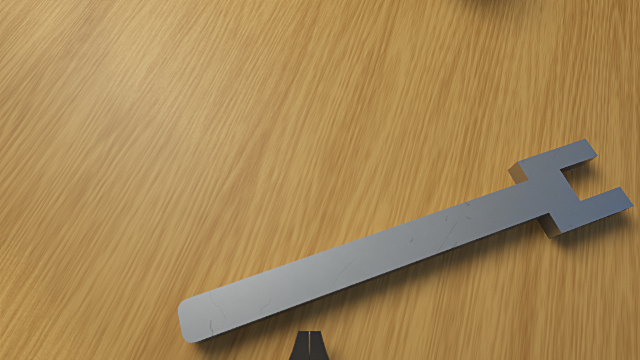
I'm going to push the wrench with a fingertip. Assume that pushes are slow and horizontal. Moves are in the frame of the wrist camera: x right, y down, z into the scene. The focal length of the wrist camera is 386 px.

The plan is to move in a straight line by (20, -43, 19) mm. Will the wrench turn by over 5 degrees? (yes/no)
yes
